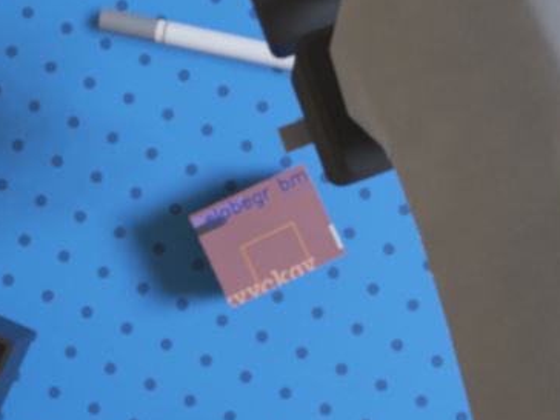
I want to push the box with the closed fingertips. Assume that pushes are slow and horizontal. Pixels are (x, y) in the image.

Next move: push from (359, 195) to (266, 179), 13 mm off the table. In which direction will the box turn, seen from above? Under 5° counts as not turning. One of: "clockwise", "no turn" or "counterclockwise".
counterclockwise
